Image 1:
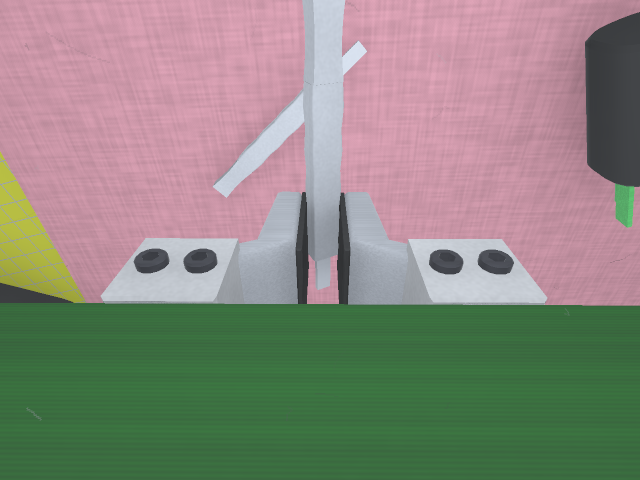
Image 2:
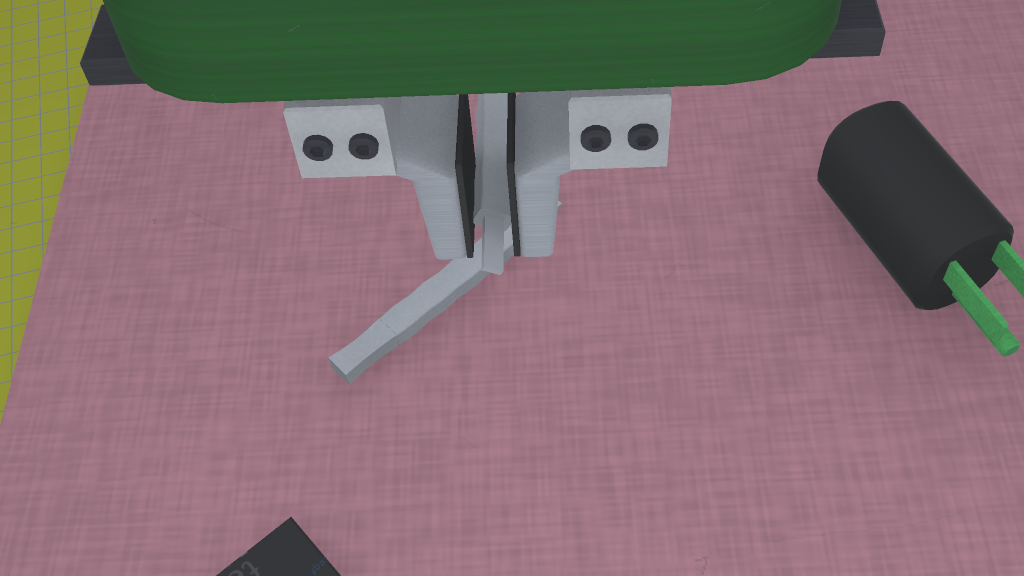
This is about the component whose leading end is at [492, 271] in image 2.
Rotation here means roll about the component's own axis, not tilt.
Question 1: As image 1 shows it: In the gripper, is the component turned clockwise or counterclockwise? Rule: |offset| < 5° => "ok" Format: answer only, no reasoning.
Counterclockwise
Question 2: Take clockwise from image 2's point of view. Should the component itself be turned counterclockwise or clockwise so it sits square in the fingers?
Counterclockwise
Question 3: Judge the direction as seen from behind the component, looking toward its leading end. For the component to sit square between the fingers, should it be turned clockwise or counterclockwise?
Clockwise
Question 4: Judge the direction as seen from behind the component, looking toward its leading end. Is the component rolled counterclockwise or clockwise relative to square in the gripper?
Counterclockwise
